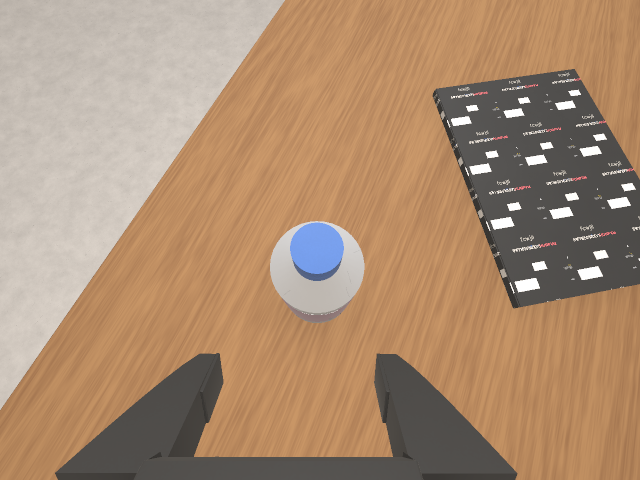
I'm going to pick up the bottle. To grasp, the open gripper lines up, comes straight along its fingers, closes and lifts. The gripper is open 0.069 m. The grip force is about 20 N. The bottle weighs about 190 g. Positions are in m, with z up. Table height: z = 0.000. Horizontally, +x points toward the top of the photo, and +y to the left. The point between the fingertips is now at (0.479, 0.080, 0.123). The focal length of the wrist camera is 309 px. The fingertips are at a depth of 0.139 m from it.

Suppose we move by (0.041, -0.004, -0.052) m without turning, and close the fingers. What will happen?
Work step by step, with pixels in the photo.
Open fingertips: (257, 293) and (363, 294)
Their height above the table: 0.071 m
Way in: clear.
The fingers overlap it by 0.020 m from their tips.
Width at the pads: 0.054 m
Once gripped, the pads press on it about 25° from head-on.
Weight: about 190 g
Center of mass: (317, 276)
The pads can hold that.
Answer: It's held firmly, and lifts cleanly.

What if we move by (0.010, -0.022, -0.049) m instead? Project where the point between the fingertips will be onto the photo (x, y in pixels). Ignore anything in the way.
(340, 344)

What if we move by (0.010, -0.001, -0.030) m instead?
(304, 345)
